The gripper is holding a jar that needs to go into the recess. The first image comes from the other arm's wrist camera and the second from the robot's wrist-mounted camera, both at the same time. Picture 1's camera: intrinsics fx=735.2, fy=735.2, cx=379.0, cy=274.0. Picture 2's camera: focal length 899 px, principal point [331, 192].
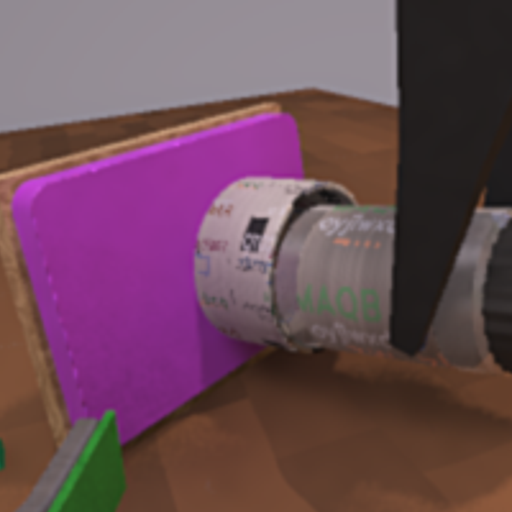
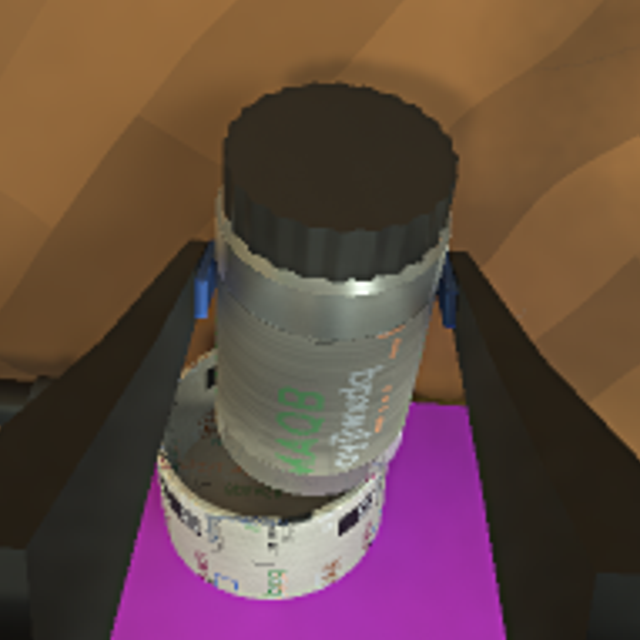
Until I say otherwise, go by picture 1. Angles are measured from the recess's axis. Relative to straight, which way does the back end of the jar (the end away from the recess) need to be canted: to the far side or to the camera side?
Far side

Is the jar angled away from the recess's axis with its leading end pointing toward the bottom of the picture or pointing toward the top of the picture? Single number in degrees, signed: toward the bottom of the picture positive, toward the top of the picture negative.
2

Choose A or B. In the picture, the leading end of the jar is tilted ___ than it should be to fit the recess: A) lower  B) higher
A

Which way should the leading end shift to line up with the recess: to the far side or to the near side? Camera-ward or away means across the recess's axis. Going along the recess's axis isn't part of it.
Far side

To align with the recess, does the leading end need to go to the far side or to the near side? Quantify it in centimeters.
Far side, 0.88 cm

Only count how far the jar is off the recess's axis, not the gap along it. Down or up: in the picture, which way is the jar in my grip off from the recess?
down

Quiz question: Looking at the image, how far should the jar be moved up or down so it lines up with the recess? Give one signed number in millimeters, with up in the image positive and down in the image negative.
+2.6 mm
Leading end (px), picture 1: [319, 275]
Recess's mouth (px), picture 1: [324, 268]
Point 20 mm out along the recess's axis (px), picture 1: [375, 275]
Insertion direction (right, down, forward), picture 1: [-0.85, -0.11, 0.51]
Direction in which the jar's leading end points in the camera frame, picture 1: [-0.81, -0.07, 0.58]
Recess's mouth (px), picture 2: [273, 419]
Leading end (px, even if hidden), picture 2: [310, 414]
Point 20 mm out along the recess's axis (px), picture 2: [272, 363]
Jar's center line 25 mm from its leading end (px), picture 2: [317, 348]
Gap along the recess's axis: 0.47 cm
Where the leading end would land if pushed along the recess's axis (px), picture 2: [309, 427]
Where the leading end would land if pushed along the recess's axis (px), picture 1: [307, 274]

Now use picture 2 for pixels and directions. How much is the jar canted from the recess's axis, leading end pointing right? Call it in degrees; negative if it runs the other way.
-3

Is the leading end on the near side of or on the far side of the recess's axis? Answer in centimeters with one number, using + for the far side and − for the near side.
-0.23
